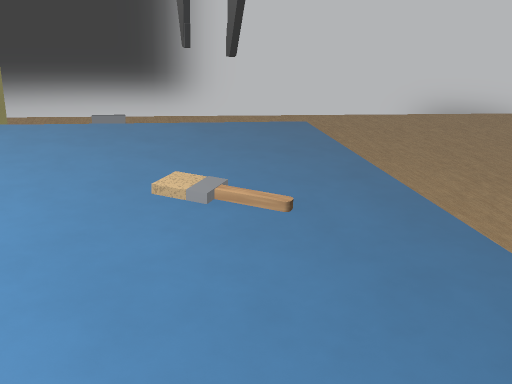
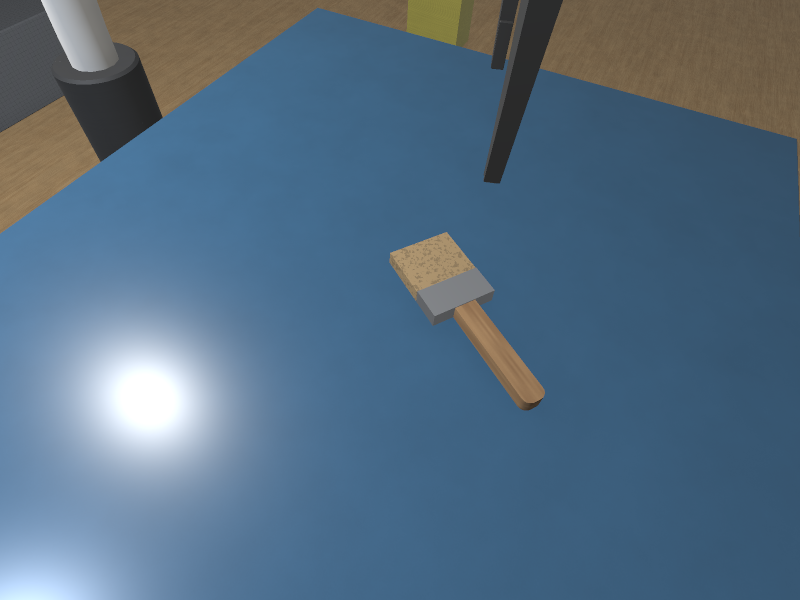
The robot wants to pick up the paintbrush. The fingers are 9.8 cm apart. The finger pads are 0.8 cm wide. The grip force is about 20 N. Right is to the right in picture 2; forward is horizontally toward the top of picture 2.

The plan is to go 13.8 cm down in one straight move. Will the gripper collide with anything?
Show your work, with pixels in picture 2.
Path of the gripper's tip: [494, 116] to [458, 279]
Height above the table: 15.9 cm to 2.1 cm
Nothing is in the way.
Answer: No.
